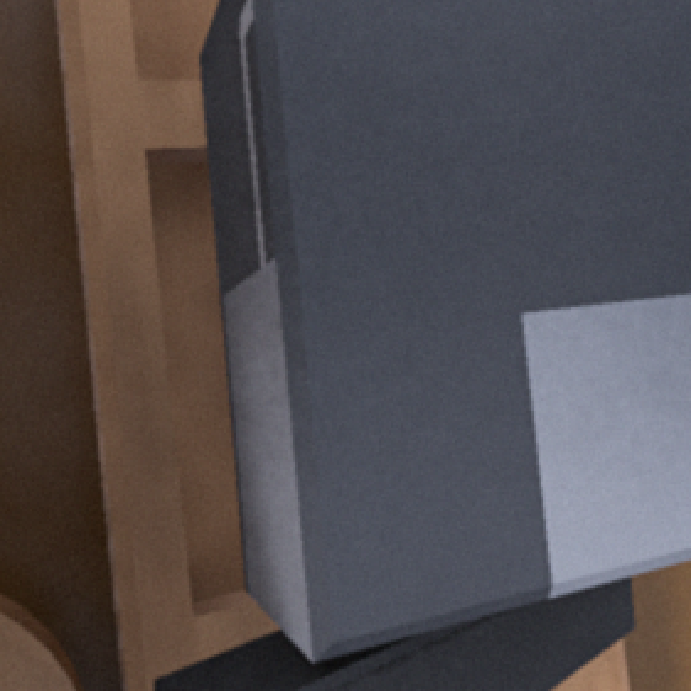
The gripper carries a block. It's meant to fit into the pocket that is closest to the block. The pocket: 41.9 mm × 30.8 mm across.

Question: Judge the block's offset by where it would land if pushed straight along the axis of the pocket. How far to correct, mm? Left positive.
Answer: 0.9 mm

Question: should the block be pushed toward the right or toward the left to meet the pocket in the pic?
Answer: toward the left

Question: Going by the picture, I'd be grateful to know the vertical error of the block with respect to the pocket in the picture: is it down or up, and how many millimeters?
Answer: Up, 3.6 mm

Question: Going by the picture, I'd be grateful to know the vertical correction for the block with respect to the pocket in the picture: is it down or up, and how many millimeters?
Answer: Down, 3.6 mm
